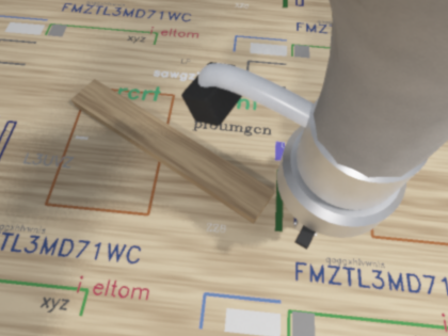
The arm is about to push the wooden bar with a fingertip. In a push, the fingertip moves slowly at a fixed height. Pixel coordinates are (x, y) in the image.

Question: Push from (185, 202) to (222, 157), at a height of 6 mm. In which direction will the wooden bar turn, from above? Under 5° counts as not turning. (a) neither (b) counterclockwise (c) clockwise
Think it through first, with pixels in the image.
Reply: In the image, it goes mostly up.
The center of mass is at (167, 145).
The push's line passes right of the center of mass.
Pushing up, right of the center of mass, turns it counterclockwise.
Answer: b
